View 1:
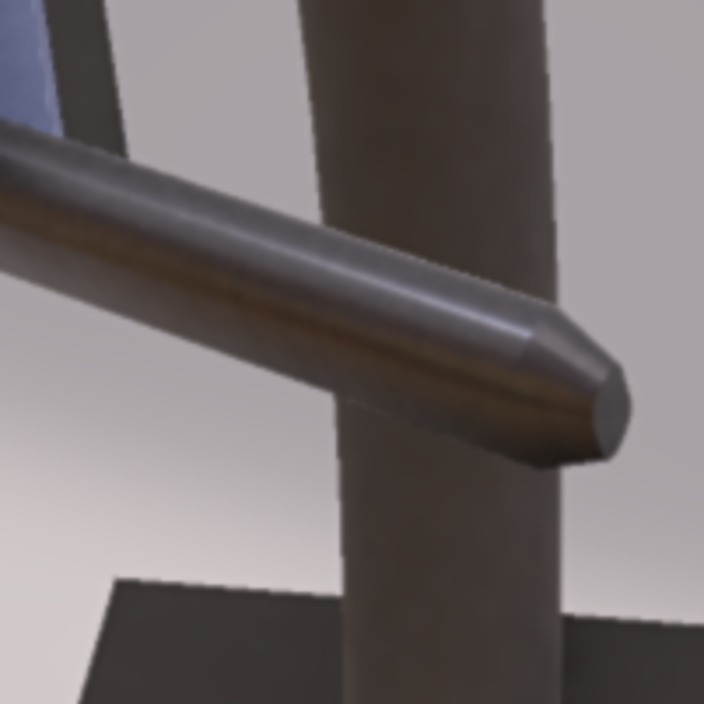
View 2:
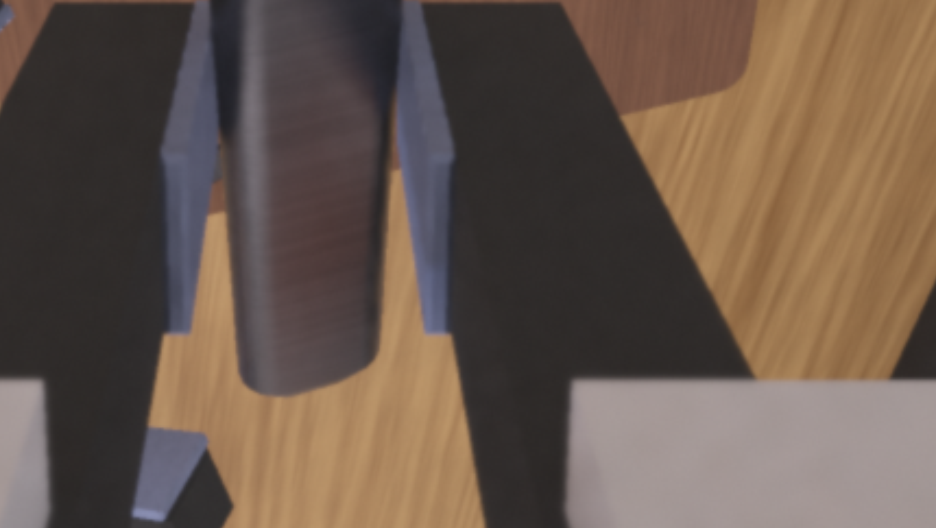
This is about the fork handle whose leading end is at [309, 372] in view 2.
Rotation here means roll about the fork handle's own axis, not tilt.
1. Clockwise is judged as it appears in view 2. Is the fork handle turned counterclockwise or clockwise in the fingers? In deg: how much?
Counterclockwise, 17°
